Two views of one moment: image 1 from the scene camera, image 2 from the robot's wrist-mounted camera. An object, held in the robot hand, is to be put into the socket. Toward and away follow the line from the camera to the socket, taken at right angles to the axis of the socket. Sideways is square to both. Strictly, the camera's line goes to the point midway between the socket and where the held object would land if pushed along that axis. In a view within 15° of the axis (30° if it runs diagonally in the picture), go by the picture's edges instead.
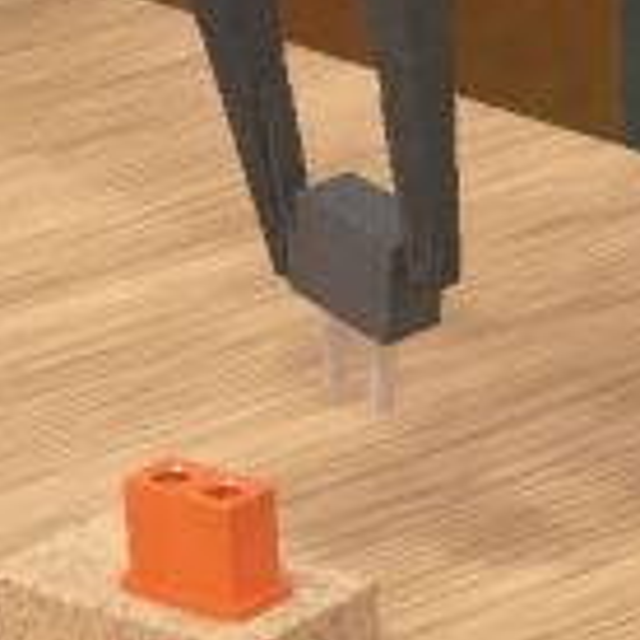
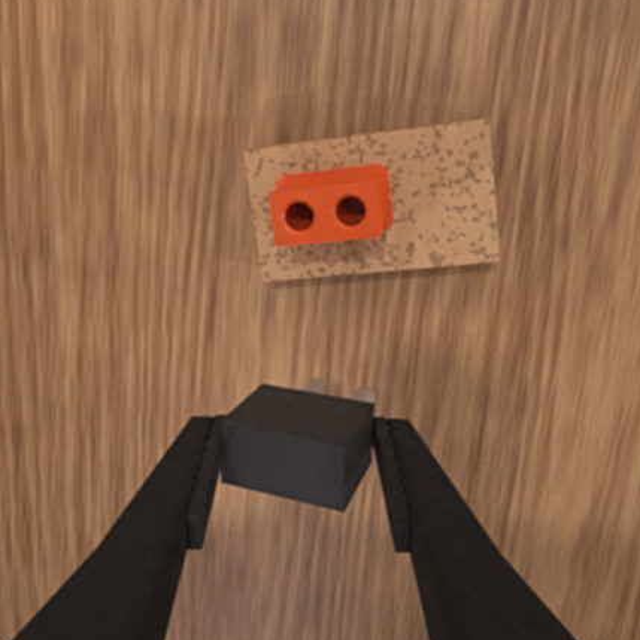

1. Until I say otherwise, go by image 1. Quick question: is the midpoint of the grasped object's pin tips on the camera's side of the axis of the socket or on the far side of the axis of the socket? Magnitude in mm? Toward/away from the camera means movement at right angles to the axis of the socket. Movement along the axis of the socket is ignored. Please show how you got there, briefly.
Image 1: leading end at (358, 392), socket at (198, 482)
Image 2: leading end at (340, 391), socket at (324, 214)
Let g be the gap along the axis, d the offset away from image 1's camera, and s the offset to the right in image 1
s ≈ 29.0 mm
In image 1 it looks 13.7 mm out along the axis: 0.93 g + 0.37 d - 0.01 s = 13.7
In image 2 it looks 29.5 mm across the axis (right is positive): 1.0 d - 0.04 s = 29.5
Solving: g = 2.8 mm, d = 30.7 mm
Final answer: Far side, 30.7 mm

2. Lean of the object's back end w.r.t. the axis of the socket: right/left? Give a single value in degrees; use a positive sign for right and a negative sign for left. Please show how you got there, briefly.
Leading end at (358, 392)
30 mm back along its center line: (369, 241)
If it were straight, that would be at (350, 230)
The difference has a component of 17.6 px right
At about 5.74 px/mm, that's 17.6 / 5.74 = 3.1 mm
Its back end leans asin(3.1 / 30) = 6° that way, so its leading end points left
Final answer: 6

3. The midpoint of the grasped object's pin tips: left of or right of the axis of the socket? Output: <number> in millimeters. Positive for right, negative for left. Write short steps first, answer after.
Leading end at (358, 392), socket at (198, 482)
Gap along the axis ≈ 2.7 mm
Pushed straight in, it lands at (359, 406)
Its miss has a component of 165.2 px right
Scale that way ≈ 5.7 px/mm
Offset = 165.2 / 5.7 = 29.0 mm
Final answer: 29.0

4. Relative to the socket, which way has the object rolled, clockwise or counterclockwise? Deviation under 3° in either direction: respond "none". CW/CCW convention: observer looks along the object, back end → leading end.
Clockwise

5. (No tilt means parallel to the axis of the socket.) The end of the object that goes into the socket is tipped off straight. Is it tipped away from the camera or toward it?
away

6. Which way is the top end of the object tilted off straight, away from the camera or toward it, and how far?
Toward the camera, 10 degrees
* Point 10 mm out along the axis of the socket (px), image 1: (194, 427)
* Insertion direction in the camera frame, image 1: [0.07, 0.89, 0.46]
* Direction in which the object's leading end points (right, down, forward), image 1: [-0.03, 0.80, 0.60]
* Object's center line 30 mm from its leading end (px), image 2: (293, 449)
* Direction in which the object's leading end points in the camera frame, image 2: [0.36, -0.16, 0.92]
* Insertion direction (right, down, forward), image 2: [0.17, -0.21, 0.96]
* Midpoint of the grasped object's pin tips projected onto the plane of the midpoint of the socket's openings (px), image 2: (341, 386)
